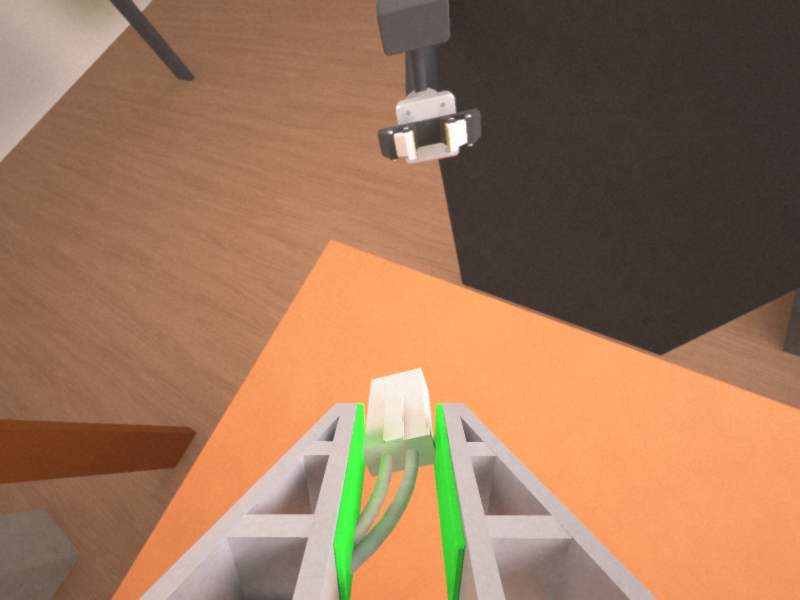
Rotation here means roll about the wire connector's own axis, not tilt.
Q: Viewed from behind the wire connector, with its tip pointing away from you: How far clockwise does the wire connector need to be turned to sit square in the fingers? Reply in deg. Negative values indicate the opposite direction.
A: 17
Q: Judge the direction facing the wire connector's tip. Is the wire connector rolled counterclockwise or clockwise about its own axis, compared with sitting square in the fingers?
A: clockwise
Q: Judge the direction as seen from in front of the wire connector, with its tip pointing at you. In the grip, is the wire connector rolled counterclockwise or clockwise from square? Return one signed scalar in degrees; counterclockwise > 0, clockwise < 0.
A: -17
